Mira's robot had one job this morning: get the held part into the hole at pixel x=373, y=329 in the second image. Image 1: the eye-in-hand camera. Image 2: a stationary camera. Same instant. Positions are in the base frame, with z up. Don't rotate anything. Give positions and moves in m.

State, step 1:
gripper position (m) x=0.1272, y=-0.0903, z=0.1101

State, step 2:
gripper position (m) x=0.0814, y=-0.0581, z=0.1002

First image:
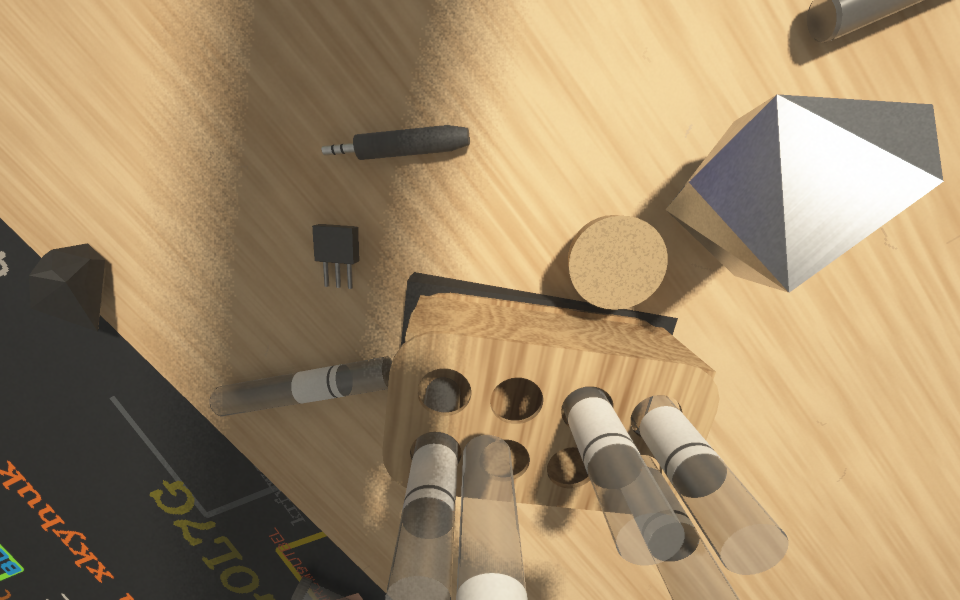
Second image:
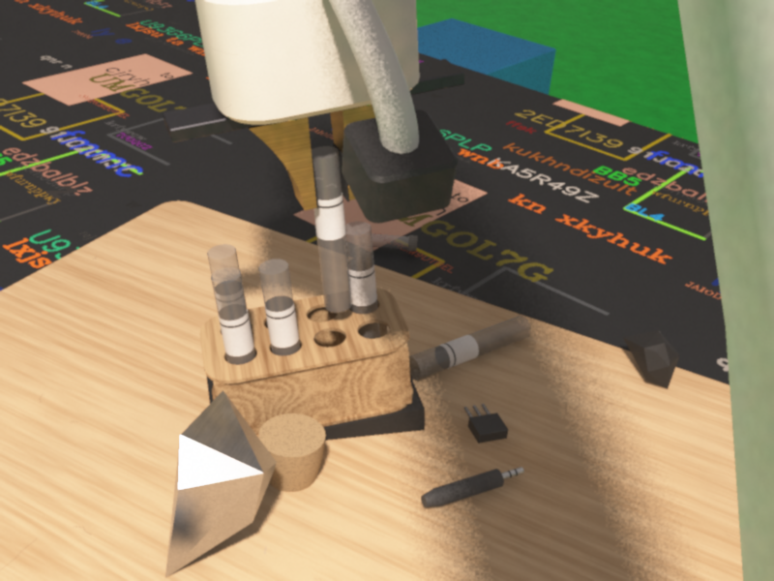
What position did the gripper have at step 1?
x=0.1272, y=-0.0903, z=0.1101

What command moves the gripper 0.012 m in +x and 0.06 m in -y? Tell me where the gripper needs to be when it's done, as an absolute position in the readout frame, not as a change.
x=0.0934, y=-0.1181, z=0.1002
